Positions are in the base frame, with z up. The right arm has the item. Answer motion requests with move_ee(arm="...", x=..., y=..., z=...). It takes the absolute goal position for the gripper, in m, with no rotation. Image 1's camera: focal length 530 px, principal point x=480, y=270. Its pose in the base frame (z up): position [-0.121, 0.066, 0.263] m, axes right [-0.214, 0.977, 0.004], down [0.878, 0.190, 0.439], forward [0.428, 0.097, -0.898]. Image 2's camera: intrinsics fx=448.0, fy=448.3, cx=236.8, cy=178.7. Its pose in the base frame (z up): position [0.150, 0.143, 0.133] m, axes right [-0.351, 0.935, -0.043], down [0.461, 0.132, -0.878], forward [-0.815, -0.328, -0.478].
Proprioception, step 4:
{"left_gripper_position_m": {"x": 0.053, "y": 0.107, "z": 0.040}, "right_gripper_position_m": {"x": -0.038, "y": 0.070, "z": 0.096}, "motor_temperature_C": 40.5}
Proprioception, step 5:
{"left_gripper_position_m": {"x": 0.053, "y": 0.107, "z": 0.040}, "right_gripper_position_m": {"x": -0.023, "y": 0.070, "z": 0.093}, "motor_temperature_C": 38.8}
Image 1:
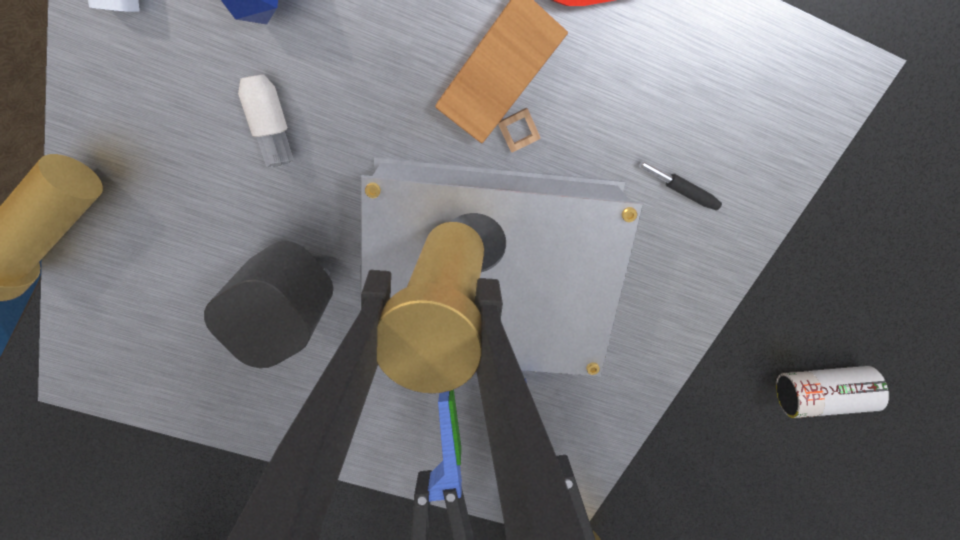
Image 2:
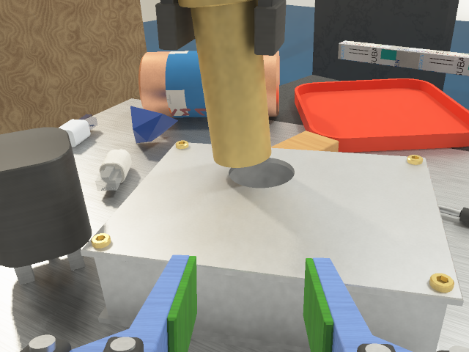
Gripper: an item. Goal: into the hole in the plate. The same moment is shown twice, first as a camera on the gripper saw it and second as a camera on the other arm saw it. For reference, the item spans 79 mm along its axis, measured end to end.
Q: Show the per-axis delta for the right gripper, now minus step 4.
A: {"x": 0.015, "y": 0.000, "z": -0.003}
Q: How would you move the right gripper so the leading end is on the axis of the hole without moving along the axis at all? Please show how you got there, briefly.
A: Now at {"x": -0.023, "y": 0.070, "z": 0.093}
Move by {"x": -0.001, "y": 0.009, "z": 0.000}
x: -0.023 - 0.001 = -0.024
y: 0.070 + 0.009 = 0.079
z: 0.093 + 0.000 = 0.093
So: move_ee(arm="right", x=-0.024, y=0.079, z=0.093)
